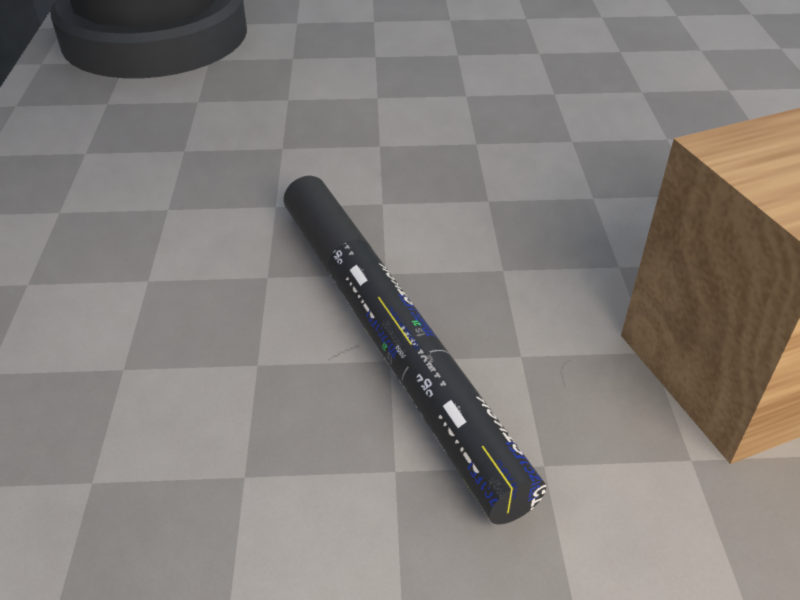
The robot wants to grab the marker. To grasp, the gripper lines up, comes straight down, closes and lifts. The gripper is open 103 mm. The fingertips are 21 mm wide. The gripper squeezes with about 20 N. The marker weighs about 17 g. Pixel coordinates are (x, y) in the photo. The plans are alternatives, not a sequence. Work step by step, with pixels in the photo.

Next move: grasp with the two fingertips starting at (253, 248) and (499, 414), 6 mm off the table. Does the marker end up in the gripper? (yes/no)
Way in: a finger hits the marker at (477, 418).
Answer: no

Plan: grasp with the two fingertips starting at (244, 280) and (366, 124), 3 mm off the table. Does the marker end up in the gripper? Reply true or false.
Way in: clear.
The fingers overlap it by 13 mm from their tips.
They only catch its edge, so the first finger pushes it aside.
Answer: false

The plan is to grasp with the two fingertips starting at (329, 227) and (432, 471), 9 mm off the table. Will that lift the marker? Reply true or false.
Way in: a finger hits the marker at (326, 208).
Answer: false
